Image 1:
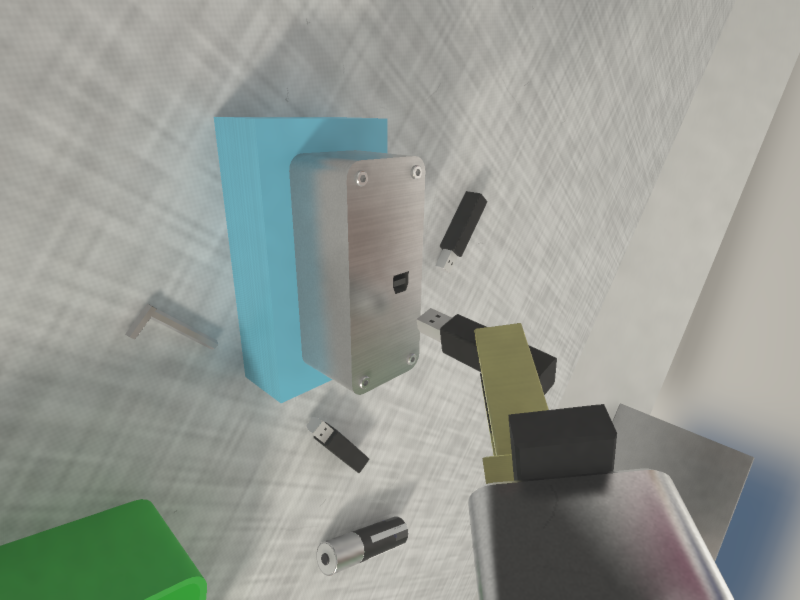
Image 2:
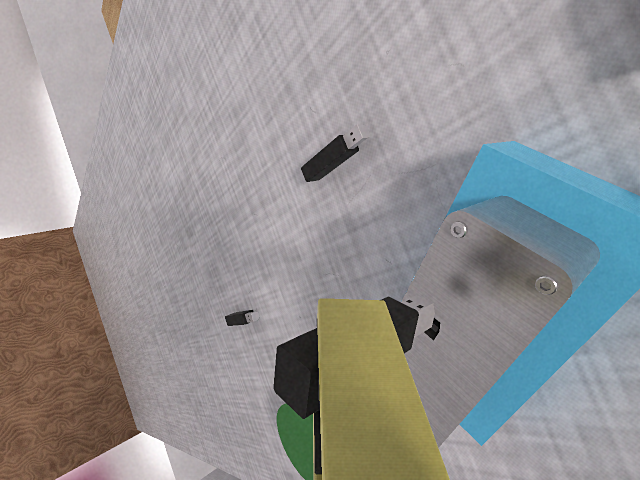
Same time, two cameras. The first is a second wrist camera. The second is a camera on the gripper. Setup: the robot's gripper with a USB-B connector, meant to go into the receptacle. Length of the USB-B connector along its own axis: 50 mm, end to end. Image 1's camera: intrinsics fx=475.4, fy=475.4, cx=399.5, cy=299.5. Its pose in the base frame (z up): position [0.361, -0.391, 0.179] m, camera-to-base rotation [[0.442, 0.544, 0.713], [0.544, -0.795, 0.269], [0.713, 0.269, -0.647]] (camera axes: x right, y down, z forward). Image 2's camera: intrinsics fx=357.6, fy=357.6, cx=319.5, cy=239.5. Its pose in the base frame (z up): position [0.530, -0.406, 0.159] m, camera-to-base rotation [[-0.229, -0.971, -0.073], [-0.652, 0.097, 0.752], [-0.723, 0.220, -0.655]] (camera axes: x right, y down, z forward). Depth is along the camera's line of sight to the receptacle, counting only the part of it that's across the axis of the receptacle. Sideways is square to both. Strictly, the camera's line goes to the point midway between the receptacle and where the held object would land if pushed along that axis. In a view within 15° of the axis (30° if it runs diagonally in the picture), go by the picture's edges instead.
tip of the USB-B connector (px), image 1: [424, 320]
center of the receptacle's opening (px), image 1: [401, 283]
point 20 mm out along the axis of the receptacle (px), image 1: [441, 297]
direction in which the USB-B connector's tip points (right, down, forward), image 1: [-0.72, -0.33, 0.61]
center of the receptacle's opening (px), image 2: [428, 324]
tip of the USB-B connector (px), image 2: [422, 309]
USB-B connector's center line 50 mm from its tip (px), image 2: [292, 380]
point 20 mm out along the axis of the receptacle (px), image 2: [392, 349]
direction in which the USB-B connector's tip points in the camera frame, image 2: [0.71, -0.15, 0.68]
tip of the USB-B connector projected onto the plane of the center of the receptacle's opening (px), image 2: [442, 297]
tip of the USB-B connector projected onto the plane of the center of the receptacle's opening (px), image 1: [401, 312]
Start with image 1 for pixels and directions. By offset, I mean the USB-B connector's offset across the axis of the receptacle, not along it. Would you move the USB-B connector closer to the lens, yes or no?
Yes
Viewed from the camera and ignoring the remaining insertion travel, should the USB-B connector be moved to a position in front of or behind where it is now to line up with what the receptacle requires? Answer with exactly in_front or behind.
in_front
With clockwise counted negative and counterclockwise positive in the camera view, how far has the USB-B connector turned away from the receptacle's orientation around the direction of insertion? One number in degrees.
+17°
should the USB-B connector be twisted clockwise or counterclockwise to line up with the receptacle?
clockwise
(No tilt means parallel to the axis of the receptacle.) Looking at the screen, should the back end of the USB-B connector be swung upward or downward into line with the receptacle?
upward
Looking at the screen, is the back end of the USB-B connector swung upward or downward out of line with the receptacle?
downward
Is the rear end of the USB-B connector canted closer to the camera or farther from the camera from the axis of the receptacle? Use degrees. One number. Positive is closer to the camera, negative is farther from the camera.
-3
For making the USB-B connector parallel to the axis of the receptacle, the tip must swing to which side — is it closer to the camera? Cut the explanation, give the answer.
no
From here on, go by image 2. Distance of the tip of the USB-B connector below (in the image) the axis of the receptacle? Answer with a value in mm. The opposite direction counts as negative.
-5
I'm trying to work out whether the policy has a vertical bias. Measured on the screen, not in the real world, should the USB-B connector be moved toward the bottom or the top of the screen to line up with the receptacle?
Bottom
